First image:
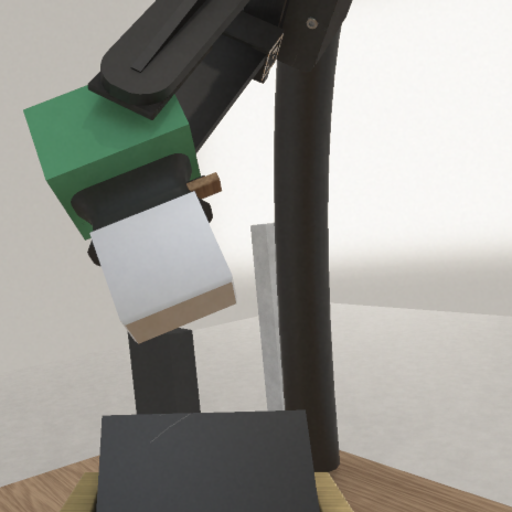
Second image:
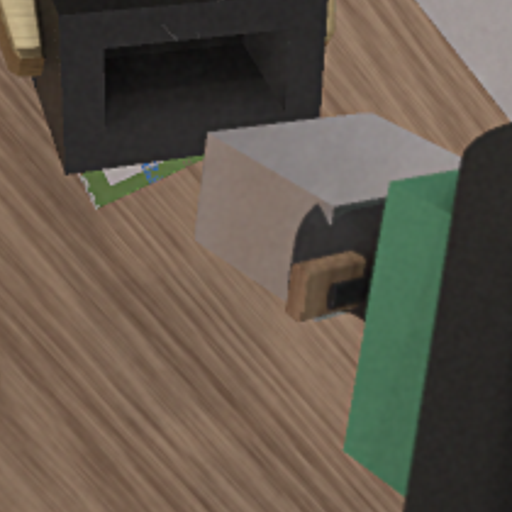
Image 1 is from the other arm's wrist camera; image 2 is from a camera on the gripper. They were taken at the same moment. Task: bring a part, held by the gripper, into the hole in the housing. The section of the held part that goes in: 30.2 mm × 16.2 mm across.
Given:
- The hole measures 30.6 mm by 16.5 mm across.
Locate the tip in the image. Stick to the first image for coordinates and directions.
(183, 314)
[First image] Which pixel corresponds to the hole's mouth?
(202, 437)
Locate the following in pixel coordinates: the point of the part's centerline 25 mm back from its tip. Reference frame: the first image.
(152, 236)
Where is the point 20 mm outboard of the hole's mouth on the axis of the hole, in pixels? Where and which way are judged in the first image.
(199, 360)
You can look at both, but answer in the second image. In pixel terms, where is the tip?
(282, 170)
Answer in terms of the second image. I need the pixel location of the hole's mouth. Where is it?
(198, 81)
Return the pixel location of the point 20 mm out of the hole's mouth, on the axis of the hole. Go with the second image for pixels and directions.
(232, 145)
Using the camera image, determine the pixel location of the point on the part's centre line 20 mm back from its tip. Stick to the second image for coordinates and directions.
(369, 221)
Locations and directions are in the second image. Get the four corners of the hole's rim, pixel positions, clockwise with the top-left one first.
(103, 48), (289, 29), (285, 112), (105, 136)
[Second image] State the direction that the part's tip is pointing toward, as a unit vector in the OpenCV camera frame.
[-0.73, -0.31, 0.61]
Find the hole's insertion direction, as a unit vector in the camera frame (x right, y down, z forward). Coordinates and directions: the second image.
[-0.45, -0.49, 0.74]
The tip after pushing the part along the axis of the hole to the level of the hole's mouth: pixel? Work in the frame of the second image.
(221, 65)
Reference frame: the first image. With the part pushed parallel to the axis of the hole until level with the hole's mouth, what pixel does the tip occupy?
(186, 434)
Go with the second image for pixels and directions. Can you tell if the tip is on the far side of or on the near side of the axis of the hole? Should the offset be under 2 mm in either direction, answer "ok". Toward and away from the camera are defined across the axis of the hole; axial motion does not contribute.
ok
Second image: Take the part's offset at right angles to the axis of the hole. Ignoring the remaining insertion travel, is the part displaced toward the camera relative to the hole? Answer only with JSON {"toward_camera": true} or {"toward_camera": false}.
{"toward_camera": true}
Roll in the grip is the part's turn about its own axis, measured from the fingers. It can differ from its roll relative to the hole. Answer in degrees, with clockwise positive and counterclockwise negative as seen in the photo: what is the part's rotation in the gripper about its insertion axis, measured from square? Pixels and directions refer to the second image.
+16.5°
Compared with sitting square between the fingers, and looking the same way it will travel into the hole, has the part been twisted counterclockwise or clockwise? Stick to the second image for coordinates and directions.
clockwise
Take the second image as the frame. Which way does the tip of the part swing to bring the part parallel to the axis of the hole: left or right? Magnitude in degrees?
20.4° right
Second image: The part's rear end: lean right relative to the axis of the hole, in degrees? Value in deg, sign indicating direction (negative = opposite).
20.4
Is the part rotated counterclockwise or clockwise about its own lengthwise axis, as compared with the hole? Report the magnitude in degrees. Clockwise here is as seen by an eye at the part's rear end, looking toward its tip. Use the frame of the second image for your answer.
11.0° clockwise
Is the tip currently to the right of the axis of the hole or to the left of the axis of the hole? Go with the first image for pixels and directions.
left
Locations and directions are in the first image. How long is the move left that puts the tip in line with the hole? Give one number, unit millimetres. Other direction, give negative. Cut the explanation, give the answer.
-3.8
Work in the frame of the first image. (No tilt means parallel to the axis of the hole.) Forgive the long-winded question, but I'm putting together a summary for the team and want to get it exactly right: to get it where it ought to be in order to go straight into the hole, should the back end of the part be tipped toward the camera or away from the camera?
Away
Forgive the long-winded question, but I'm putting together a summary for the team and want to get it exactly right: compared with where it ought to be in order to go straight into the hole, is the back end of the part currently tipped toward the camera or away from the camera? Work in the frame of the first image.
Toward
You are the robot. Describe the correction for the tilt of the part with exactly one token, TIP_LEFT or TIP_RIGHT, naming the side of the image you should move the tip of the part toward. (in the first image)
TIP_LEFT
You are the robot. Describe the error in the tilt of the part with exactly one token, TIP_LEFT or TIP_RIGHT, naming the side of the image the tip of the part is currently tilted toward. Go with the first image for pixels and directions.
TIP_RIGHT
